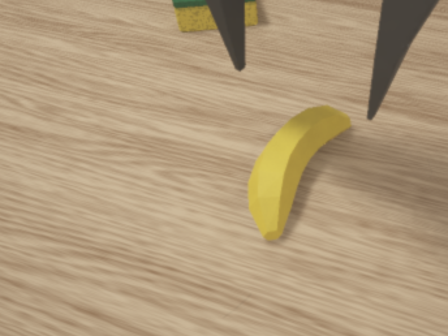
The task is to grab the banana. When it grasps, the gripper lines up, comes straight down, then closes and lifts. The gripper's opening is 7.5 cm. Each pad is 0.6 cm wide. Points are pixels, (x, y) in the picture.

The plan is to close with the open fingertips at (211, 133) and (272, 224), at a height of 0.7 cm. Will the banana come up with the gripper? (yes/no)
no
